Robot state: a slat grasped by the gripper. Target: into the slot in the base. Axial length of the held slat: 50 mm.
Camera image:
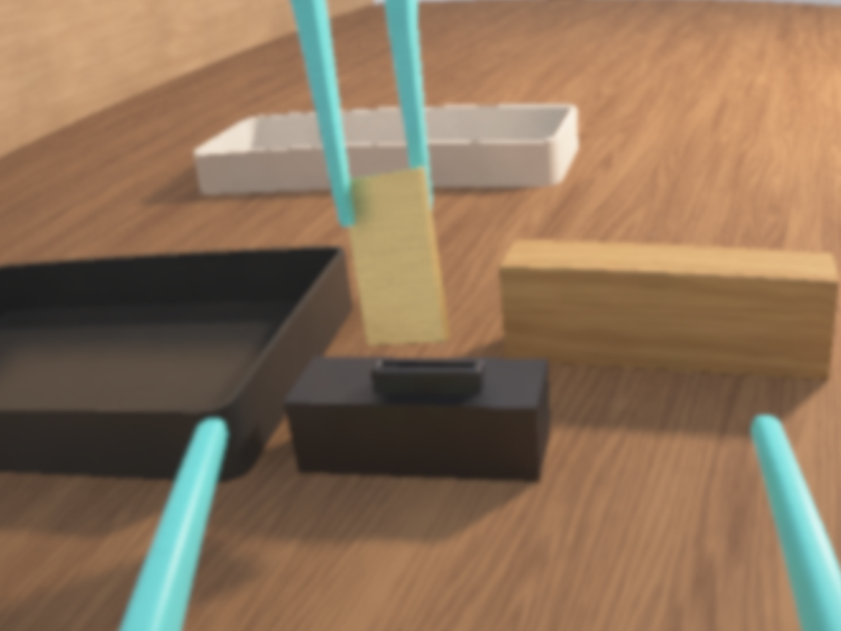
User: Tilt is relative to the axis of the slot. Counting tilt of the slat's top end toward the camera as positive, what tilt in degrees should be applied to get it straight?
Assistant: 17°
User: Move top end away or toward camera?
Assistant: toward
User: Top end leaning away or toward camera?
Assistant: away
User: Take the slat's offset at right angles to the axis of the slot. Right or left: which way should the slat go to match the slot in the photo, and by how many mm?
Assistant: Right, 4.5 mm
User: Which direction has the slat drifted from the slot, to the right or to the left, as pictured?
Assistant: It has drifted to the left.
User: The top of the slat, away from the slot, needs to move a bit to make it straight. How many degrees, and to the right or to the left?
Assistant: 2° to the right
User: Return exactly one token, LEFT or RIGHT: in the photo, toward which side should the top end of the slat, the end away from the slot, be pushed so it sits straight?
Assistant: RIGHT
